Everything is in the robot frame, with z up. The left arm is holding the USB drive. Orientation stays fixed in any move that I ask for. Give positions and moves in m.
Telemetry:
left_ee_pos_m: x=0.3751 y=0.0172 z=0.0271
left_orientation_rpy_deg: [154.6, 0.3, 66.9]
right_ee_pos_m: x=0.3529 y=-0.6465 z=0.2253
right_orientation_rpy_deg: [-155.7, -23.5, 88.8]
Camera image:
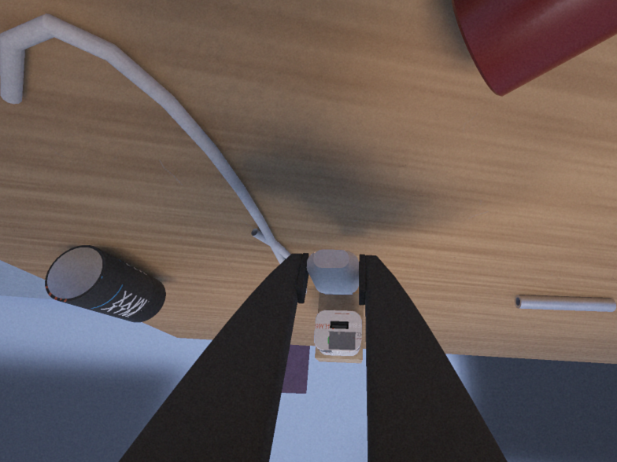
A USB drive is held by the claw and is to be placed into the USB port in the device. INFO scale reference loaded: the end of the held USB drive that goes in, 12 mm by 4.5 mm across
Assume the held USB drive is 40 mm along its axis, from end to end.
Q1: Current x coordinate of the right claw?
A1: 0.3529 m
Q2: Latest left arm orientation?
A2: [154.6, 0.3, 66.9]
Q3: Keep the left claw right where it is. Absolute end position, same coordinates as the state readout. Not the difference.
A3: x=0.3751 y=0.0172 z=0.0271
